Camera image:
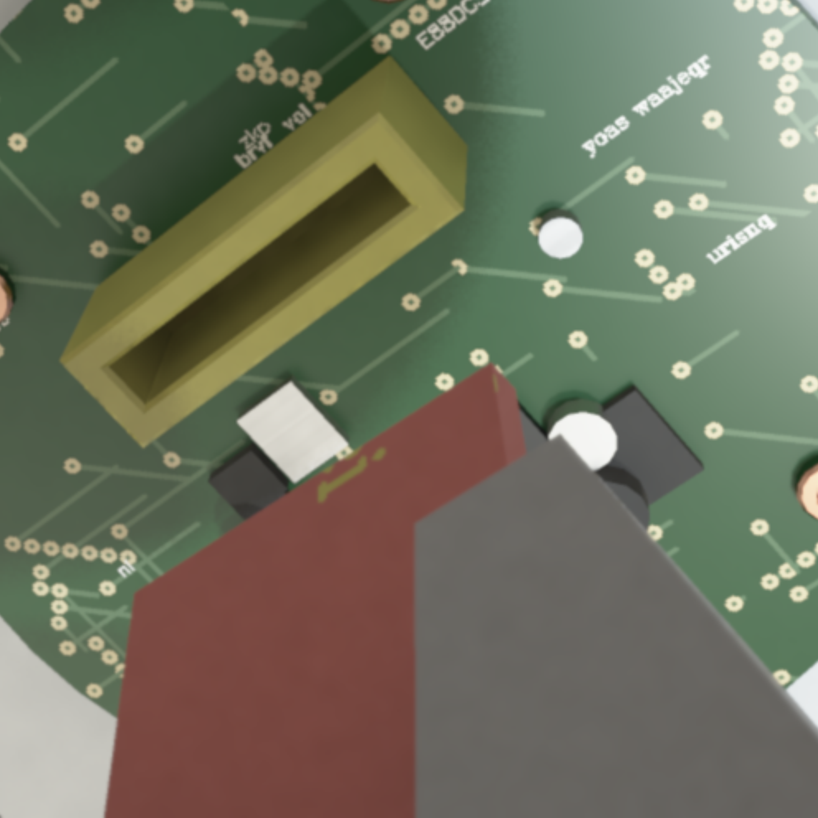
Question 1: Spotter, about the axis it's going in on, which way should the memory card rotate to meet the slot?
Counterclockwise

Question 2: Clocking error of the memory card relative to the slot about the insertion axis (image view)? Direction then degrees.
CW 3 deg

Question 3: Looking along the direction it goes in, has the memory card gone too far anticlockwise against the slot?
No

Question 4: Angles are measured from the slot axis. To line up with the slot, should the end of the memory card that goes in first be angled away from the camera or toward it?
away

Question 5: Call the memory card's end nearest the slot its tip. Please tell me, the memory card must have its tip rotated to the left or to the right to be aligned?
To the right.

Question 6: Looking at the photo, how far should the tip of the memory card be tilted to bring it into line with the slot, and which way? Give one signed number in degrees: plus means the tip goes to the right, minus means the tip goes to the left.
6°

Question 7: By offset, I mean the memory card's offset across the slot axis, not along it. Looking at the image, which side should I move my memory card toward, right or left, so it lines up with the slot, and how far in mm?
Left, 6.7 mm

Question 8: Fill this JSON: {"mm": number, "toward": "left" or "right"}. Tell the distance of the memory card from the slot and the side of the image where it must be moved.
{"mm": 6.7, "toward": "left"}

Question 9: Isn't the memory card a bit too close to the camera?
Yes

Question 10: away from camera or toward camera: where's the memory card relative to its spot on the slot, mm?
toward camera, 6.5 mm
